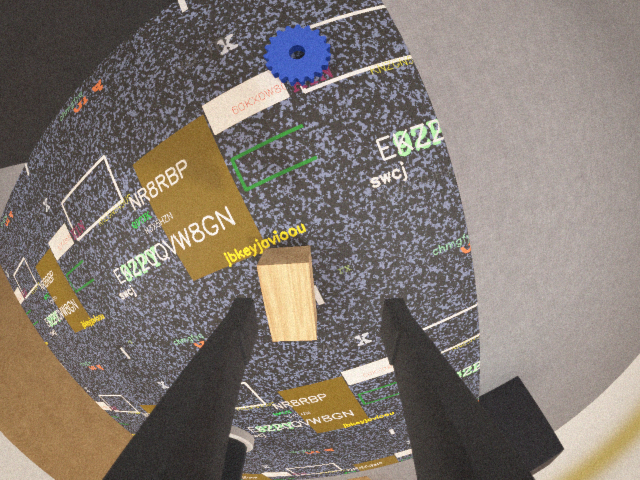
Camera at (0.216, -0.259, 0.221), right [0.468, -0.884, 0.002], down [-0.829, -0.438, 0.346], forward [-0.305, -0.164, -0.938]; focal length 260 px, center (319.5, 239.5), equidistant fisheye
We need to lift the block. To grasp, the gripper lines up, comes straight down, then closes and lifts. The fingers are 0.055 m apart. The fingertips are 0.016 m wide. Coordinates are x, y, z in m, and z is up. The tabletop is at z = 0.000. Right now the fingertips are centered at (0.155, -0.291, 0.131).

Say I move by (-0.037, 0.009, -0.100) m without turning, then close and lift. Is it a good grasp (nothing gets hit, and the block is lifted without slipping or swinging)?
Yes.
